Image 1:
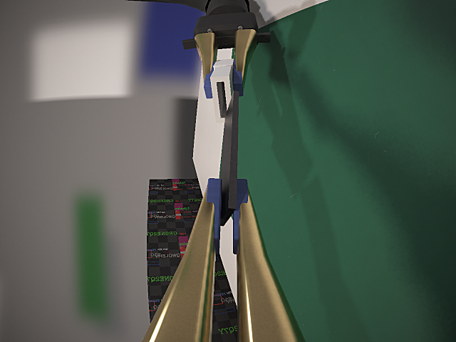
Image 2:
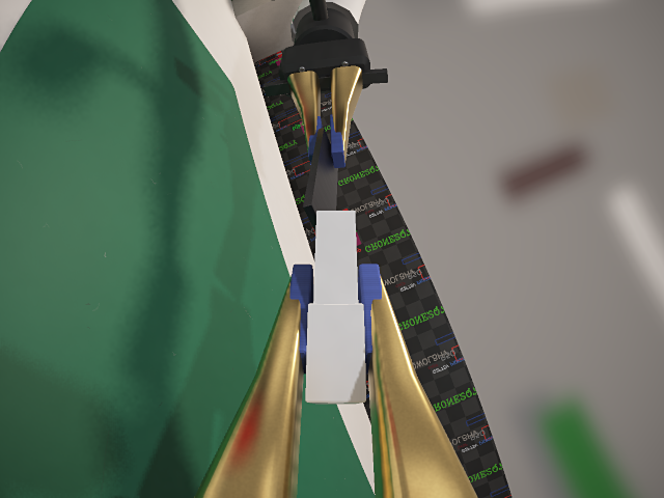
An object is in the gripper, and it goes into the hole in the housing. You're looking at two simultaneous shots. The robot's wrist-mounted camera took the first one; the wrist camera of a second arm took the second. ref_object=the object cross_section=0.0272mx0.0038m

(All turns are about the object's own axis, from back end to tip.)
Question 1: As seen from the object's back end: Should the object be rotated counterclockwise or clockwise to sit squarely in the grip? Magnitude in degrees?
counterclockwise, 12.3°

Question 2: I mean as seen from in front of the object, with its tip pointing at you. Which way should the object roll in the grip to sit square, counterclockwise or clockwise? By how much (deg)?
clockwise, 12.3°

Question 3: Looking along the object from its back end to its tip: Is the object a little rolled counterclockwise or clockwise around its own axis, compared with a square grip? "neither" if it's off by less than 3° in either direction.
clockwise

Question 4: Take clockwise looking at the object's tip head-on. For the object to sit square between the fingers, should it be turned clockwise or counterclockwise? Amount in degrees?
clockwise, 12.3°

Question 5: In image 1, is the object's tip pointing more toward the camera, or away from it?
away
